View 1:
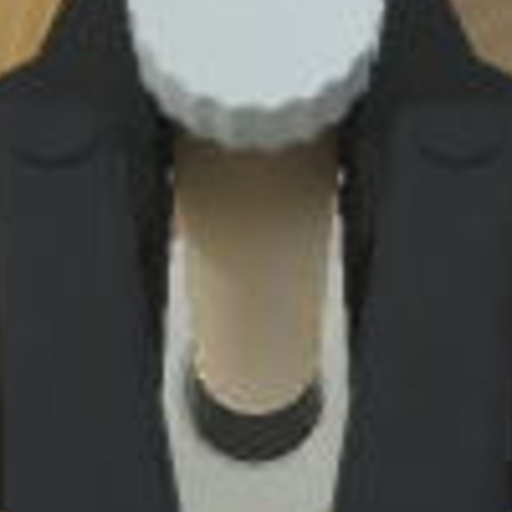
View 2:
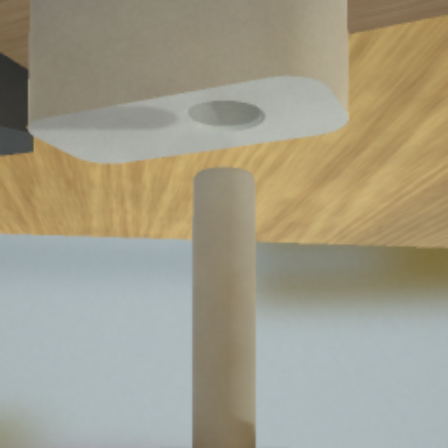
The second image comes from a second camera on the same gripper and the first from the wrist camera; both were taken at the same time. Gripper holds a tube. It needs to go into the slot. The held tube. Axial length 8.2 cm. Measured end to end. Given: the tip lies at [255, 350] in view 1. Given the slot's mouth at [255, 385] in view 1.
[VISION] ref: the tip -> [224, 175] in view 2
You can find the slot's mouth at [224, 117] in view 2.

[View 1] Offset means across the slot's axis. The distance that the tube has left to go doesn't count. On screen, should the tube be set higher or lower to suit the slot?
lower

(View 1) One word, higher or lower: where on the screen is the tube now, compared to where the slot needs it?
higher
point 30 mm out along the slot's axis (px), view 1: [255, 301]
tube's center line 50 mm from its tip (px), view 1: [255, 172]
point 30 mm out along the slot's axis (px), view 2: [224, 278]
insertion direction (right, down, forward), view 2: [0.00, -1.00, 0.07]
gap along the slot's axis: 10.7 mm
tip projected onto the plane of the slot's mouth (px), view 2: [224, 118]
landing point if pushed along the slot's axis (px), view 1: [255, 377]
